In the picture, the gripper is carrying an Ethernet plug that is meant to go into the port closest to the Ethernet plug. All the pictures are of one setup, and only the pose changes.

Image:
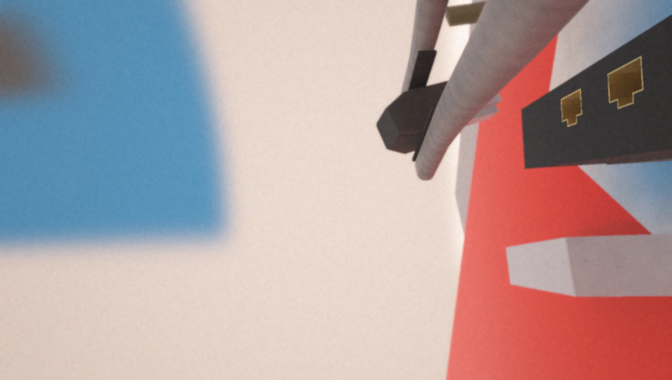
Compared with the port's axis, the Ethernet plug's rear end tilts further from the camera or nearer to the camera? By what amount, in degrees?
28.9 deg nearer
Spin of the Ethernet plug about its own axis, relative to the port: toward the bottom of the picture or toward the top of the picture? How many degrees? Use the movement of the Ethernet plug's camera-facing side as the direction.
13.8 deg up
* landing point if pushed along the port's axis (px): [570, 92]
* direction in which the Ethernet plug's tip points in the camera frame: [0.91, -0.30, 0.28]
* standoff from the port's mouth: 25 mm

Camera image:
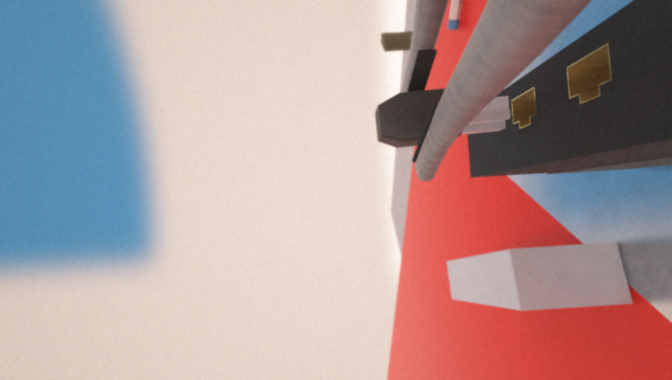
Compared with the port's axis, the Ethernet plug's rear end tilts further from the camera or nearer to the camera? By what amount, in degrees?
0.7 deg further
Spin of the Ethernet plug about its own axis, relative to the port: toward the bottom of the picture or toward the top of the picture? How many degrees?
1.5 deg down
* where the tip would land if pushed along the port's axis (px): [516, 110]
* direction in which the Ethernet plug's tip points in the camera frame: [1.00, -0.10, -0.01]
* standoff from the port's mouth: 5 mm

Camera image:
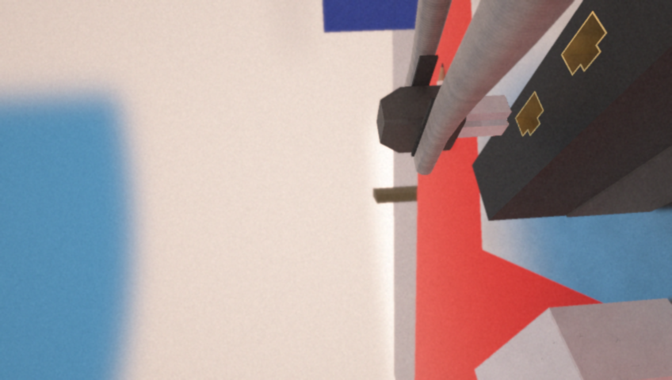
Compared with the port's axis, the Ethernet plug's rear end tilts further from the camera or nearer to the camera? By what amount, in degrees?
0.0 deg
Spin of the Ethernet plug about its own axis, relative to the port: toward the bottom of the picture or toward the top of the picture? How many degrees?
0.0 deg
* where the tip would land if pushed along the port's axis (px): [528, 114]
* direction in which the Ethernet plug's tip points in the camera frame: [1.00, -0.06, 0.05]
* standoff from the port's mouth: 9 mm

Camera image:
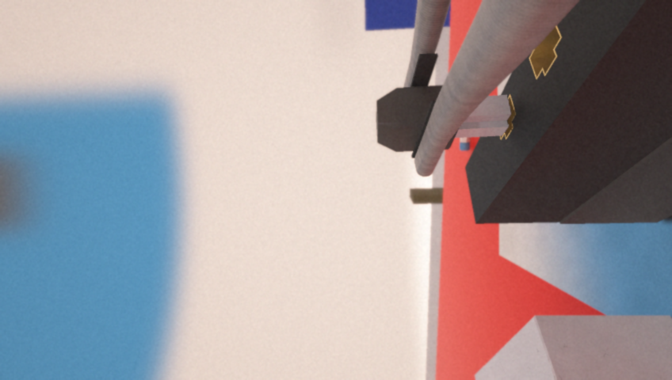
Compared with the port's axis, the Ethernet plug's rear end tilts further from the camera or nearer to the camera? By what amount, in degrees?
0.4 deg further
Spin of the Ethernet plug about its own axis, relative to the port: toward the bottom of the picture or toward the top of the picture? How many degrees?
6.1 deg down
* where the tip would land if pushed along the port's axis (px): [509, 115]
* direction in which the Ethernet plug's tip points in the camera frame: [1.00, -0.04, -0.07]
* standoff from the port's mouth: 2 mm

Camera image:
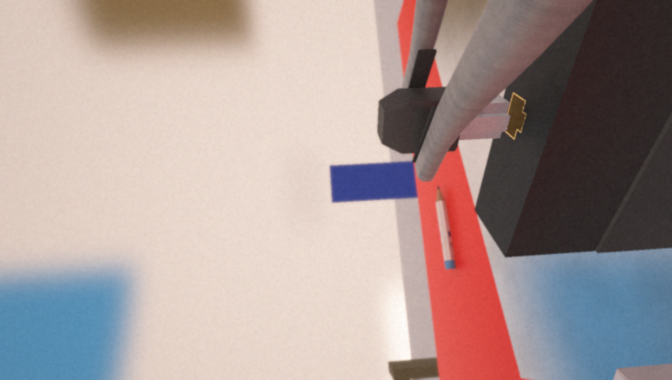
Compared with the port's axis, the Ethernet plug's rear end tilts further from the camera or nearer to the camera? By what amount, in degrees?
0.2 deg nearer
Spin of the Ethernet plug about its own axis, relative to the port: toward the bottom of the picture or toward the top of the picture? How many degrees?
0.0 deg
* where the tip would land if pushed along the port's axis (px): [513, 116]
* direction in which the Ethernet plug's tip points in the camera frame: [1.00, -0.06, 0.06]
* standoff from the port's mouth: 4 mm

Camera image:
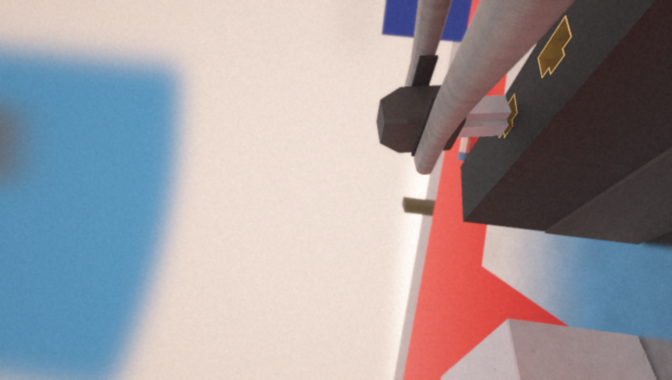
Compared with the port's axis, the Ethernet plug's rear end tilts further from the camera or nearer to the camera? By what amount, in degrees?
7.9 deg nearer
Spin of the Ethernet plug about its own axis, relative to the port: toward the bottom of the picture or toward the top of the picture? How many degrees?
0.0 deg
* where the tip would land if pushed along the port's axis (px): [508, 116]
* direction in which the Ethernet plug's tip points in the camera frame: [1.00, -0.06, 0.05]
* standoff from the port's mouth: 3 mm
